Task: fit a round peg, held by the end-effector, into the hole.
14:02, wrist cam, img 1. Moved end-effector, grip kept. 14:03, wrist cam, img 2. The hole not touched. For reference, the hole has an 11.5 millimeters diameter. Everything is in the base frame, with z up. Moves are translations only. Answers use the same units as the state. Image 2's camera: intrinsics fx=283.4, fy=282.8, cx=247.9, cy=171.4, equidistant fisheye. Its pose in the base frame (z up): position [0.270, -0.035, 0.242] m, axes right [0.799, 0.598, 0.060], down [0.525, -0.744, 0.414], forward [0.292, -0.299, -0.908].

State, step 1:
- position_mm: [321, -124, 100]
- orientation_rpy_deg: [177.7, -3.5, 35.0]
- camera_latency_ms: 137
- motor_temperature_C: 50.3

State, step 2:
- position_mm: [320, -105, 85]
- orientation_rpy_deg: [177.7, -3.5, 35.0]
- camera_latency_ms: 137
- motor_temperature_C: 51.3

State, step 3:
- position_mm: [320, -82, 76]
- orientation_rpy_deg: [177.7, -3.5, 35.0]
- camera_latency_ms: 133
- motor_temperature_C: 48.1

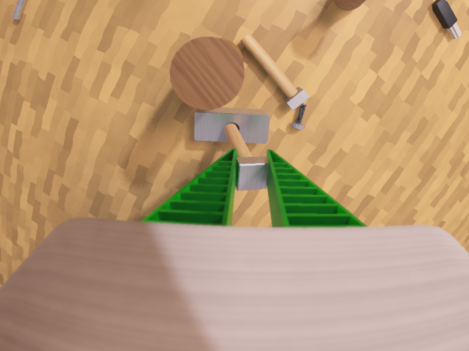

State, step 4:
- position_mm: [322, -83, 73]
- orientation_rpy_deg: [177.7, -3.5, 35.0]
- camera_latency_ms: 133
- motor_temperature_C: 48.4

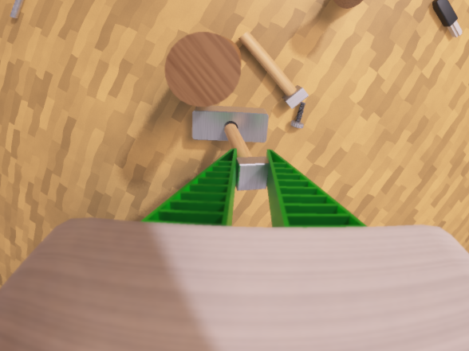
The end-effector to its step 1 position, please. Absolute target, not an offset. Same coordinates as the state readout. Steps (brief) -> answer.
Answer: Now at [322, -83, 73]
Move by [-1, -41, 27]
x: 322 - 1 = 321
y: -83 - 41 = -124
z: 73 + 27 = 100
=> [321, -124, 100]
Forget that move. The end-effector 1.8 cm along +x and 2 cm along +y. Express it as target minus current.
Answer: [18, 20, 0]
